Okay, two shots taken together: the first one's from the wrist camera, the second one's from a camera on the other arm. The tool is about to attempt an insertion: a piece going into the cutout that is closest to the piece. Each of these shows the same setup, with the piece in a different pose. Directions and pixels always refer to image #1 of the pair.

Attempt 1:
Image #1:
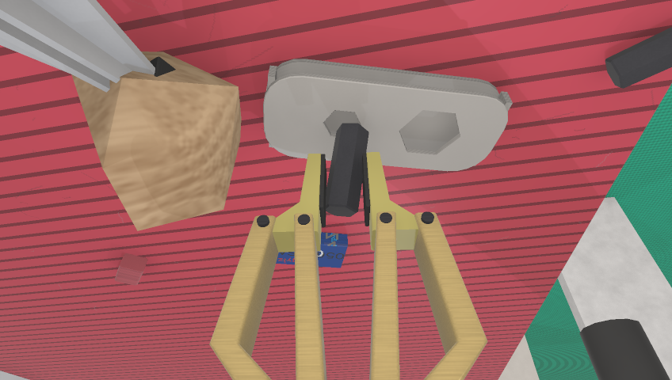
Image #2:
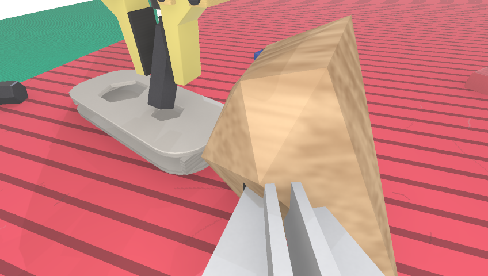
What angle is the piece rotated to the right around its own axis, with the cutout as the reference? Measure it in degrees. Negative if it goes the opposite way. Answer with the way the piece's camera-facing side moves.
-16.6

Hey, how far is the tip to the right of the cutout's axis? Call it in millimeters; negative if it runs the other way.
4.8
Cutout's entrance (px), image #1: (342, 125)
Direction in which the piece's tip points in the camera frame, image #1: [0.15, -0.91, 0.38]
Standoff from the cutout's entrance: 2.5 mm

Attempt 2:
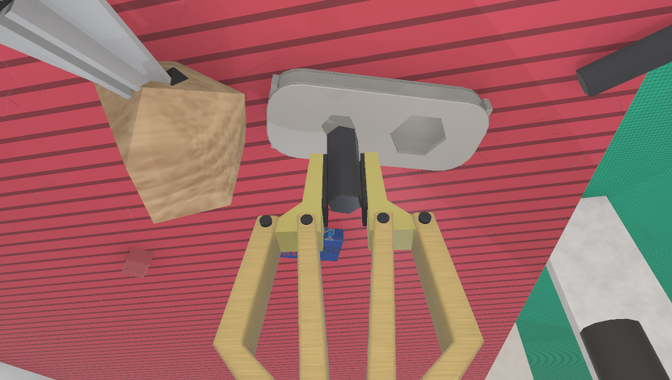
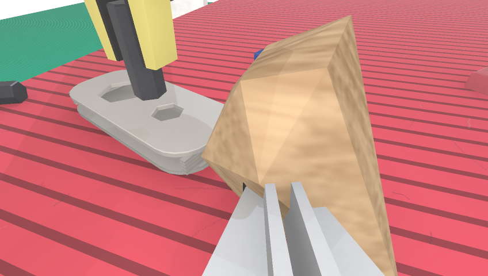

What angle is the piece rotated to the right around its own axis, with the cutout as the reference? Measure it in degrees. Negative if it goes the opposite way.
8.0

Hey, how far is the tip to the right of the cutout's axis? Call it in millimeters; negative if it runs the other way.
1.9
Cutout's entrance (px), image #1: (338, 128)
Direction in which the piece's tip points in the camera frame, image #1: [-0.02, -0.78, 0.63]
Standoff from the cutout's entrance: 12.9 mm
